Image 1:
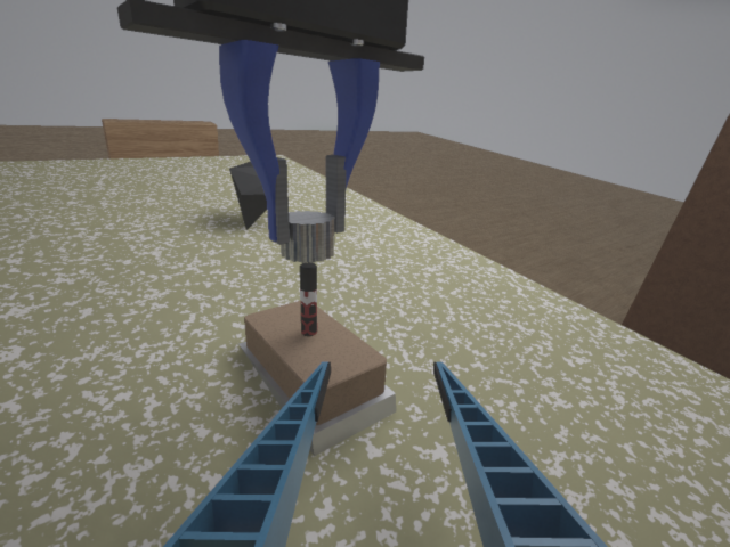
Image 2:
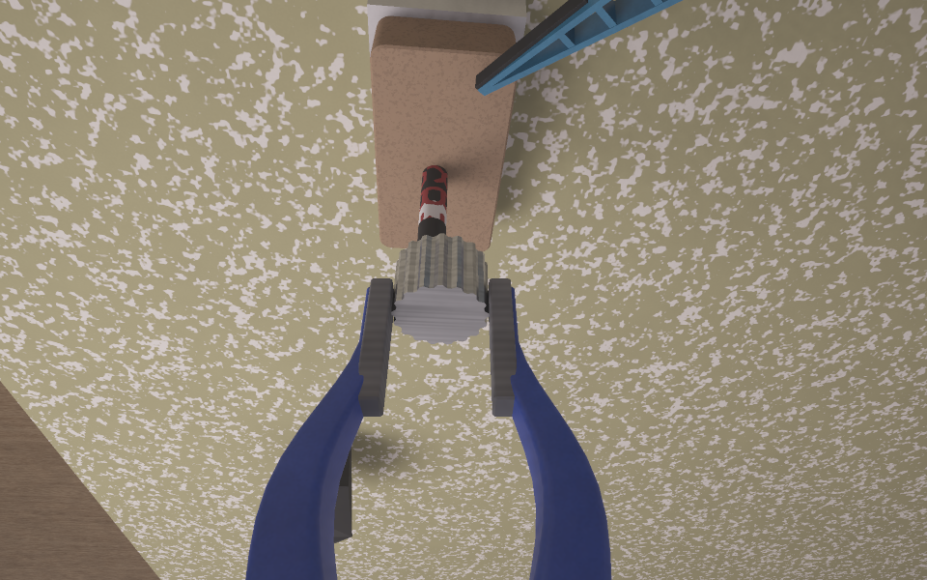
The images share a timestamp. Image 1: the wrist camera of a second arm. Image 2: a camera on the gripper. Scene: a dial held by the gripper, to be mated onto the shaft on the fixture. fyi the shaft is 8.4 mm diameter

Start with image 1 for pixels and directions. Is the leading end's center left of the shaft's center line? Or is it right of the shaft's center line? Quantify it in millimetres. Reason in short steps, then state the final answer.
Leading end at (307, 253), shaft at (308, 265)
Gap along the axis ≈ 8.1 mm
Pushed straight on, it lands at (308, 270)
Its miss has a component of 0.2 px left
Scale that way ≈ 2.13 px/mm
Offset = 0.2 / 2.13 = 0.1 mm
So: Left, 0.1 mm
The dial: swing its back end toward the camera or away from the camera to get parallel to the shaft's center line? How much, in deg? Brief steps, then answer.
Leading end at (307, 253)
10 mm back along its center line: (307, 232)
If it were straight, that would be at (307, 232)
The difference has a component of 0.0 px away from the camera
At about 0.63 px/mm, that's 0.0 / 0.63 = 0.0 mm
Its back end leans asin(0.0 / 10) = 0° that way
So: 0°
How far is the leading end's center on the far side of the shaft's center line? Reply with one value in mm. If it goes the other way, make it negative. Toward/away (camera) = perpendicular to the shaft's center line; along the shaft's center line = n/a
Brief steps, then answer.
Image 1: leading end at (307, 253), shaft at (308, 265)
Image 2: leading end at (442, 266), shaft at (430, 257)
Let g be the gap along the axis, d the offset away from image 1's camera, and s the offset to the right in image 1
s ≈ -0.1 mm
In image 1 it looks 5.2 mm out along the axis: 0.93 g + 0.36 d = 5.2
In image 2 it looks 3.2 mm across the axis (right is positive): -0.48 d - 0.88 s = 3.2
Solving: g = 8.1 mm, d = -6.5 mm
So: -6.5
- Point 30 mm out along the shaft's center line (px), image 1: (307, 203)
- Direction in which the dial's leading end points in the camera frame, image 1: [-0.04, 0.92, 0.38]
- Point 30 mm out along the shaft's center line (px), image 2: (426, 344)
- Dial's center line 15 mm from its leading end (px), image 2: (440, 310)
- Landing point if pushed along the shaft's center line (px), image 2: (442, 244)
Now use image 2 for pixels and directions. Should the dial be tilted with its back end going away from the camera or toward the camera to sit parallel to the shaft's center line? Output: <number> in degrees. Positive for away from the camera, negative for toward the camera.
0
